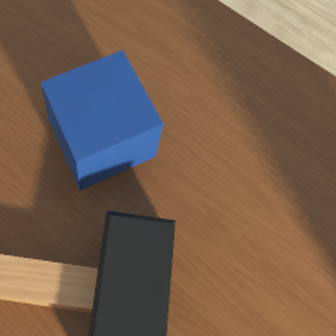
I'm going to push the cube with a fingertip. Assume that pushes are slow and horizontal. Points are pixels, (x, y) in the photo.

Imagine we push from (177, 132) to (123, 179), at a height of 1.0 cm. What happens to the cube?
It slides, and turns clockwise by about 35° (seen from above).
